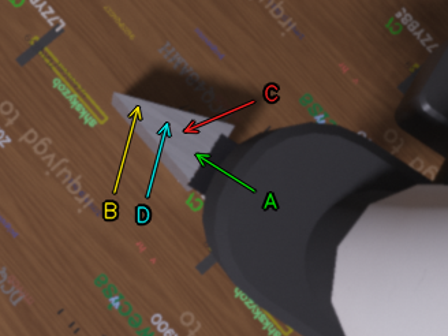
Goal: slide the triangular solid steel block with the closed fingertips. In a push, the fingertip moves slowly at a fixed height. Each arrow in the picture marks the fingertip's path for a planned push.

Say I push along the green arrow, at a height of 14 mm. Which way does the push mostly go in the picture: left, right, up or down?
left

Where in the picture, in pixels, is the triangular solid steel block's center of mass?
(177, 139)

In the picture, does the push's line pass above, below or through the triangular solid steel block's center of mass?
Through it

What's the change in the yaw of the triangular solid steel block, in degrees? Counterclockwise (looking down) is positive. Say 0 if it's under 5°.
0
